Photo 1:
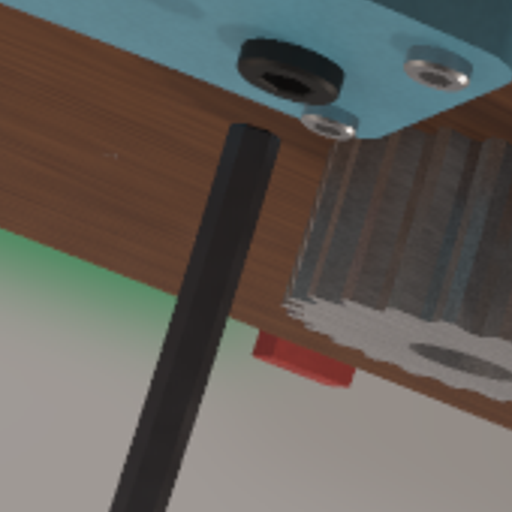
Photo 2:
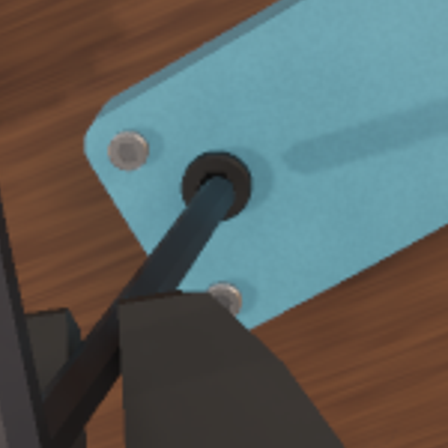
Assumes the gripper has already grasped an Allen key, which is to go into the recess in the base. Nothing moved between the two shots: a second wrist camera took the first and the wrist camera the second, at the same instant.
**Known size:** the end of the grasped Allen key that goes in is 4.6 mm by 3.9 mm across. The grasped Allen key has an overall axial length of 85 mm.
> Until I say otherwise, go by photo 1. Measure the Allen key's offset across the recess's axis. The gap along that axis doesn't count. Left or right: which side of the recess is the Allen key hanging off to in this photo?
left
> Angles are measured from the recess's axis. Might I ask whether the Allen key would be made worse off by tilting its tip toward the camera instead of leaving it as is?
Yes
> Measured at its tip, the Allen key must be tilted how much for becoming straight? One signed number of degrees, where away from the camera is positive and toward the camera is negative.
+6°
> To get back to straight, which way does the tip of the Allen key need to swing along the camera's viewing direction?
Away from the camera
